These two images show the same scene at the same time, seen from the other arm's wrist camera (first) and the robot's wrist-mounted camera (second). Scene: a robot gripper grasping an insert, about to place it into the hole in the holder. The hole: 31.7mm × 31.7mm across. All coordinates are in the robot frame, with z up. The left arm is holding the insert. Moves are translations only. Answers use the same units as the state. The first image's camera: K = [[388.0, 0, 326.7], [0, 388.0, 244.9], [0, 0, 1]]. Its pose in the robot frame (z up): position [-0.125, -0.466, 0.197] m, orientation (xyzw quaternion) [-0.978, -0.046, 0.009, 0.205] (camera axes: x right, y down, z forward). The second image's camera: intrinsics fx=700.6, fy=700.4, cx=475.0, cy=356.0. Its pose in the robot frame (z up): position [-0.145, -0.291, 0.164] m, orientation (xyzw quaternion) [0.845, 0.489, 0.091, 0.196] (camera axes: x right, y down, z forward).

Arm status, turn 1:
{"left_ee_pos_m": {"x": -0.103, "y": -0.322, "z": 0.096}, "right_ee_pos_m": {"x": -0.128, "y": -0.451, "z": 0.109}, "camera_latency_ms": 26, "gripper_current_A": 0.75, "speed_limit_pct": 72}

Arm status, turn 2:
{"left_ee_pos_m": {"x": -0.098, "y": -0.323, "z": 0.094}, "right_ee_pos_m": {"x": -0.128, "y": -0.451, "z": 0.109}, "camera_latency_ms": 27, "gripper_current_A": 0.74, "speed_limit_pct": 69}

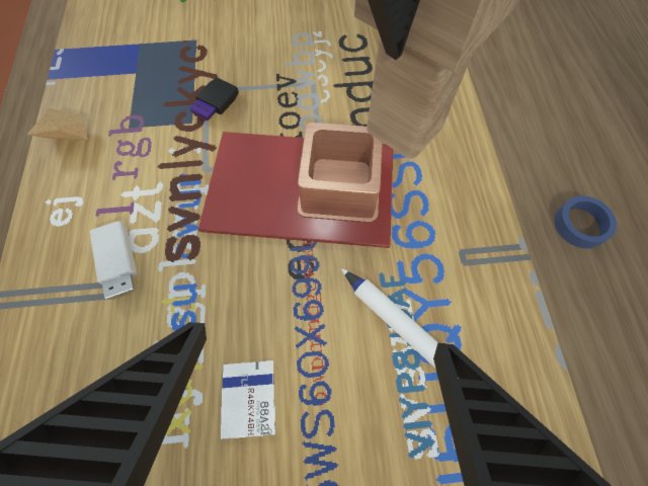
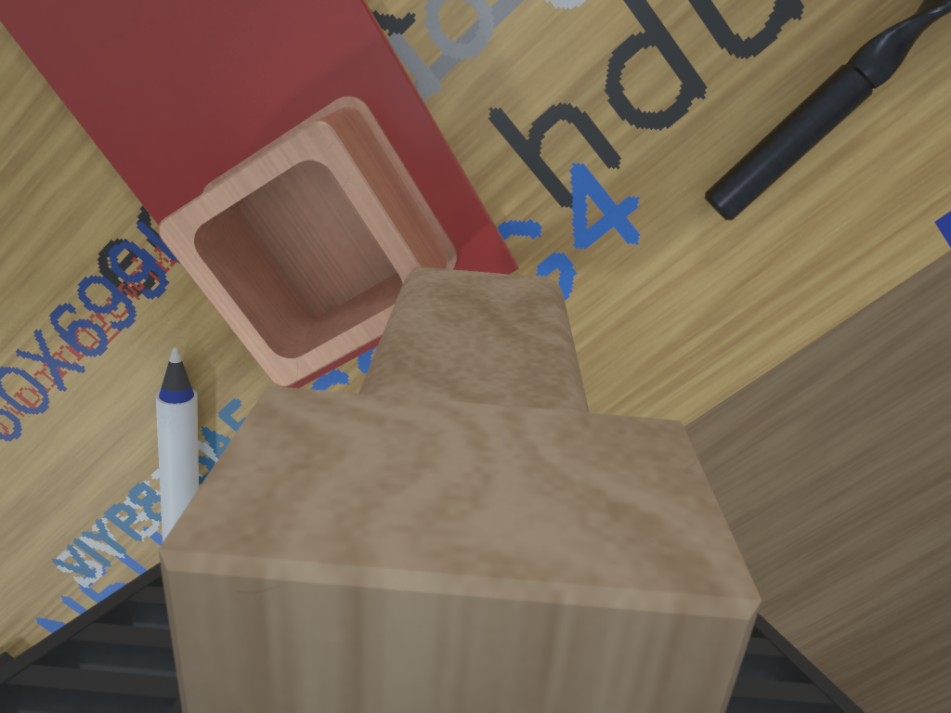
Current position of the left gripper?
{"x": -0.098, "y": -0.323, "z": 0.094}
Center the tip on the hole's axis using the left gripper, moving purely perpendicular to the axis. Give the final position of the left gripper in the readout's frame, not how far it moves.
{"x": -0.130, "y": -0.345, "z": 0.094}
